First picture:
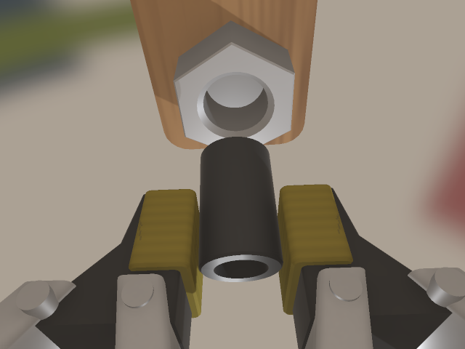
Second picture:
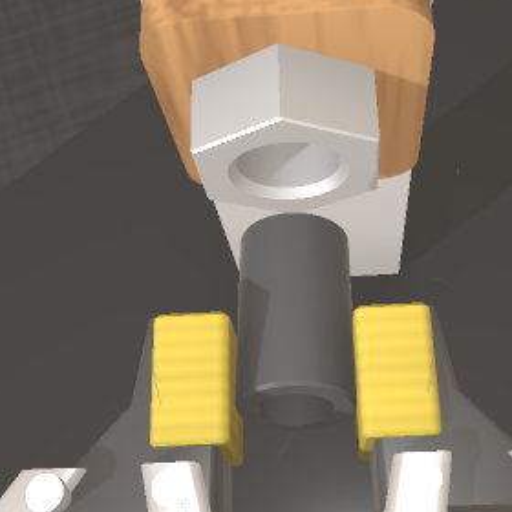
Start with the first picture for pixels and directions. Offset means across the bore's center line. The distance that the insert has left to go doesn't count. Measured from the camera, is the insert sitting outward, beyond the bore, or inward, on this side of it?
Outward
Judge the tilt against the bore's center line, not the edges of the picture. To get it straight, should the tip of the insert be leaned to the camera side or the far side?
Lean it 11° to the far side.
